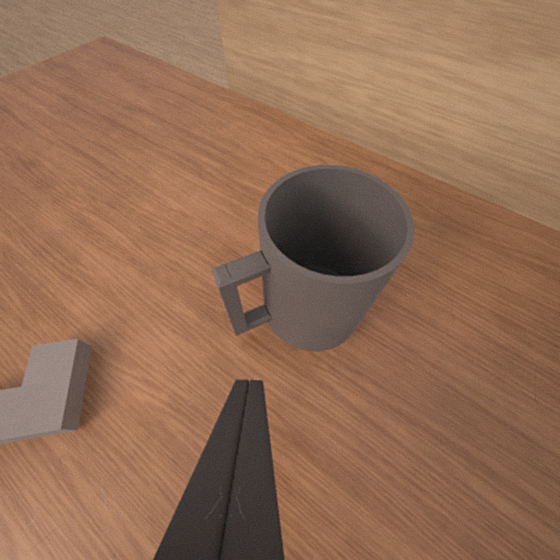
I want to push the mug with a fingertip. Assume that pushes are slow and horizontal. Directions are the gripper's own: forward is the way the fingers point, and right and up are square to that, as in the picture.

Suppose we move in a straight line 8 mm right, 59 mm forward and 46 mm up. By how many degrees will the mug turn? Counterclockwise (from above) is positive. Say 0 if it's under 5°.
-23

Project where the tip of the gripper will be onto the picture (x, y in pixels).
(272, 260)

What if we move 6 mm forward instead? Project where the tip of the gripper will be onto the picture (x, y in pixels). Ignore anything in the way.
(250, 376)

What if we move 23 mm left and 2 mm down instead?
(202, 387)
